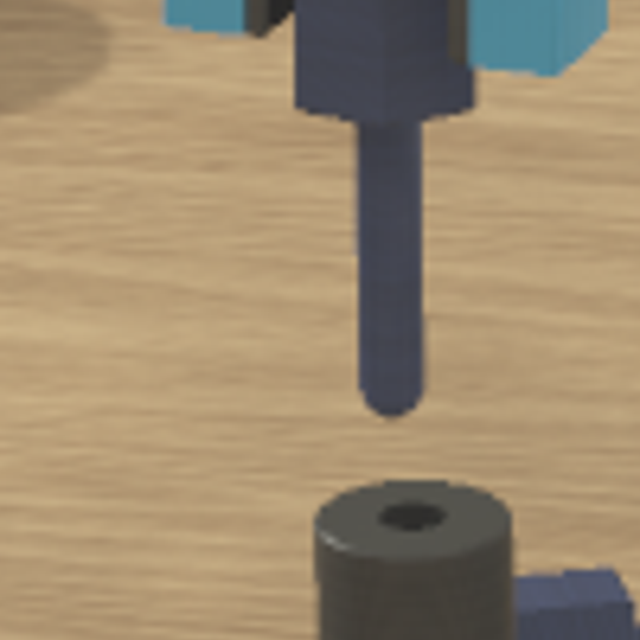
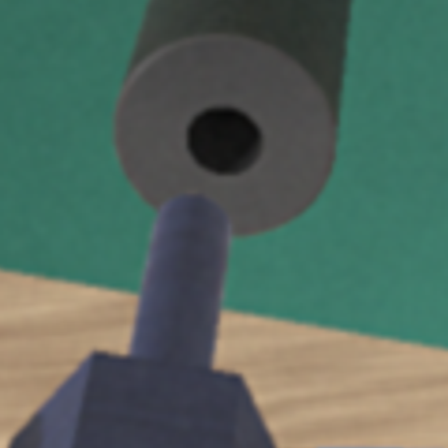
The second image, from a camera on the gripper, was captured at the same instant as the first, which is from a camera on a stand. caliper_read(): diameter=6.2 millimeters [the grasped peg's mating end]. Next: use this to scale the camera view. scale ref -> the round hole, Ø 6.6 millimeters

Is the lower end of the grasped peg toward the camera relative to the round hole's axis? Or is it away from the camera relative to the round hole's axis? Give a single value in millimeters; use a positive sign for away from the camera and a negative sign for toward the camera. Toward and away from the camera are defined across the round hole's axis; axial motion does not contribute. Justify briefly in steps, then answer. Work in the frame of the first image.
The first image: tip at (392, 415), round hole at (412, 516)
The second image: tip at (195, 213), round hole at (224, 141)
Let g be the gap along the axis, d the offset away from the first image's camera, and s the offset to the right in the first image
s ≈ -1.6 mm
In the first image it looks 9.6 mm out along the axis: 0.92 g + 0.39 d = 9.6
In the second image it looks 6.1 mm out along the axis: 0.47 g - 0.72 d - 0.51 s = 6.1
Solving: g = 10.6 mm, d = -0.4 mm
So: -0.4
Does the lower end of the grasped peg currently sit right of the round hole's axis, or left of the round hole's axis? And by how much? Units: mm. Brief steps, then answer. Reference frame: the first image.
Tip at (392, 415), round hole at (412, 516)
Gap along the axis ≈ 10.6 mm
Pushed straight in, it lands at (395, 518)
Its miss has a component of 16.8 px left
Scale that way ≈ 10.51 px/mm
Offset = 16.8 / 10.51 = 1.6 mm
So: left, 1.6 mm
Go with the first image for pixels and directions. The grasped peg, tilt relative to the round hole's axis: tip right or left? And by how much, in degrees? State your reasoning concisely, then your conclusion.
Tip at (392, 415)
30 mm back along its center line: (387, 121)
If it were straight, that would be at (382, 119)
The difference has a component of 4.9 px right
At about 10.7 px/mm, that's 4.9 / 10.7 = 0.5 mm
Its tail end leans asin(0.5 / 30) = 1° that way, so its tip points left
So: left, 1°
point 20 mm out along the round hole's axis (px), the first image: (406, 321)
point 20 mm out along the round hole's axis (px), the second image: (199, 263)
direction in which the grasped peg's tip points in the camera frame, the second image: [0.01, -0.63, 0.77]
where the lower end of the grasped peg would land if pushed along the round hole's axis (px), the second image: (209, 150)
